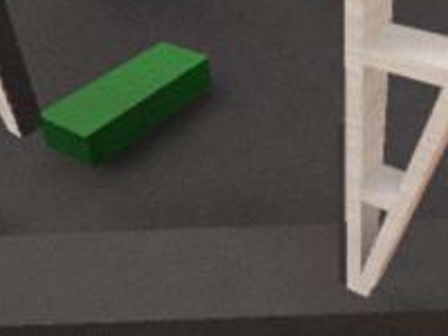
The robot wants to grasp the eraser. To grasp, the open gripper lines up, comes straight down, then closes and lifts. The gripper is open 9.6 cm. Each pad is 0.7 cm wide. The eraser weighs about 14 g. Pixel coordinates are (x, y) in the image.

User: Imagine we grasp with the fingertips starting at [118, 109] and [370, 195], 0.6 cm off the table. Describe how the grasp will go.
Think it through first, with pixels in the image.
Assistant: Way in: a finger hits the eraser at [105, 97].
Answer: A finger hits the eraser on the way in.
